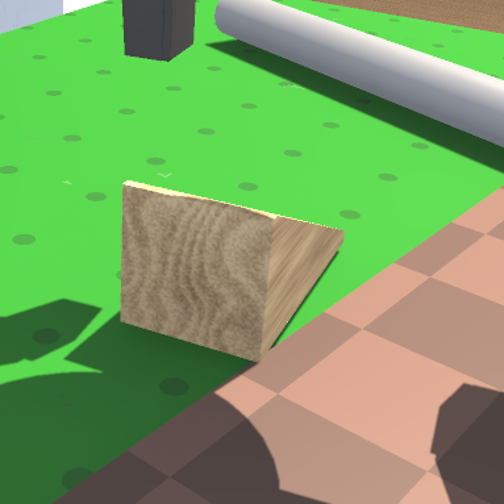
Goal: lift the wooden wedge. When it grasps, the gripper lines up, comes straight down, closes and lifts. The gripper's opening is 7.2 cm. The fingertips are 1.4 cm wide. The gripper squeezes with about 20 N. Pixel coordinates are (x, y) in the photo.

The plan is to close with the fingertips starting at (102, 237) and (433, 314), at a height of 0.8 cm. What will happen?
It's held firmly, and lifts cleanly.
